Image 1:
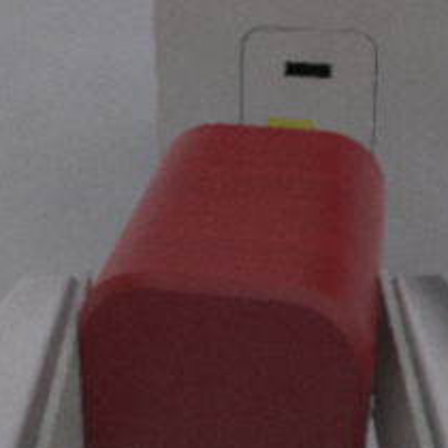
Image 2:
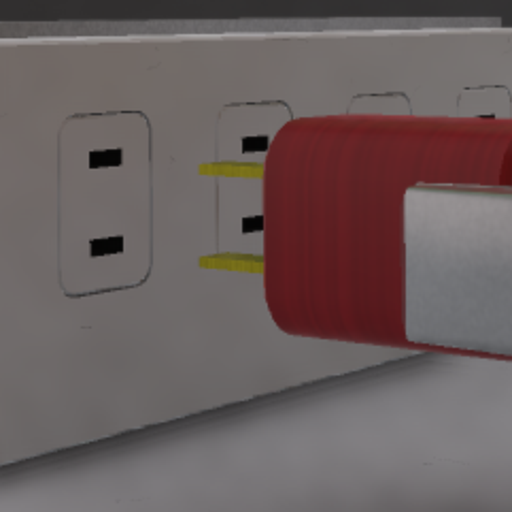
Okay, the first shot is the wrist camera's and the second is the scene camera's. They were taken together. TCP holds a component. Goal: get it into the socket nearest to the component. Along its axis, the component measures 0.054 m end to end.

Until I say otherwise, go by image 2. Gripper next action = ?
It's lined up and straight, so guide it straight in.
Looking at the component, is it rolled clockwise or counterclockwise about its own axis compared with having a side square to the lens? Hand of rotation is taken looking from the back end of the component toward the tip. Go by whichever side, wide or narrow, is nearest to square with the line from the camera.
counterclockwise
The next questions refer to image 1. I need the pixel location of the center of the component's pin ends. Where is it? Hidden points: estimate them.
x=290, y=165
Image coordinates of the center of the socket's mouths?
x=307, y=108
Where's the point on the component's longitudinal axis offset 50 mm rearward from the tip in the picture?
x=225, y=388
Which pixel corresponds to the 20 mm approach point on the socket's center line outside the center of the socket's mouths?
x=291, y=163
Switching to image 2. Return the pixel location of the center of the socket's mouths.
x=106, y=202
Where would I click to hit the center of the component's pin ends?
x=210, y=213
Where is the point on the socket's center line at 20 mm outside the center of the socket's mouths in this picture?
x=214, y=210
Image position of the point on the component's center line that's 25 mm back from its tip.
x=360, y=224
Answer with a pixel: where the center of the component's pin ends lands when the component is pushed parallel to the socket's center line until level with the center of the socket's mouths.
x=105, y=205
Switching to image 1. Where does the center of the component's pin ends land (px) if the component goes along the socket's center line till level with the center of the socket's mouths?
x=306, y=111
